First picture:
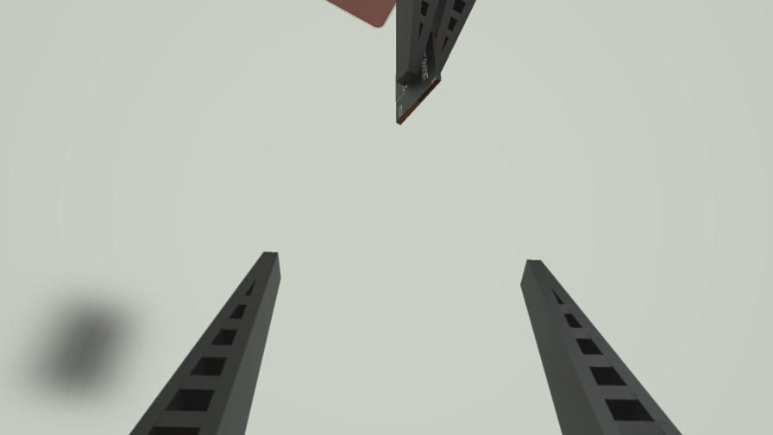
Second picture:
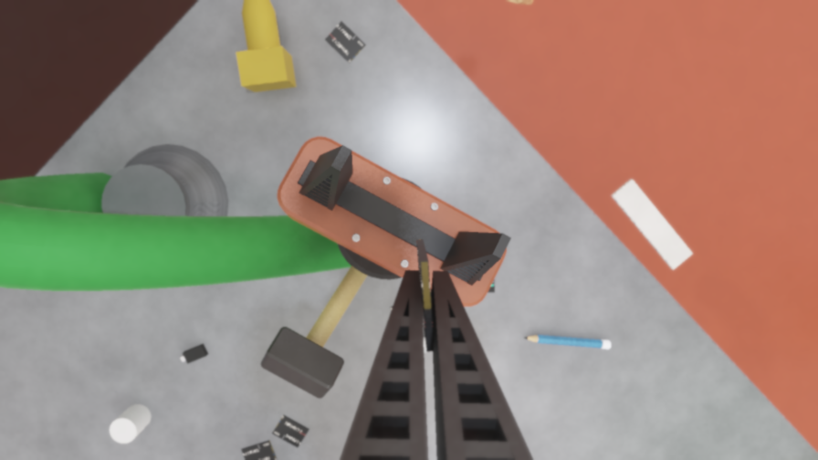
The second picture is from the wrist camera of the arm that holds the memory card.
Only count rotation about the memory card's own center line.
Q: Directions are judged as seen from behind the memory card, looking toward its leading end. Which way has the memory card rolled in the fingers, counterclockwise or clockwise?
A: Counterclockwise
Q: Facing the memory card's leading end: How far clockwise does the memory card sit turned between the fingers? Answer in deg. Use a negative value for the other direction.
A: 6.2
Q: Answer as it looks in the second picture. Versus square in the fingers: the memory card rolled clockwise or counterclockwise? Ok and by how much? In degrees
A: Counterclockwise, 6.2°
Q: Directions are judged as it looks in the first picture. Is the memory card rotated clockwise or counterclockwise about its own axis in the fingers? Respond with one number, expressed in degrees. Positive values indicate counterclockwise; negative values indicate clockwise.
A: -6.2
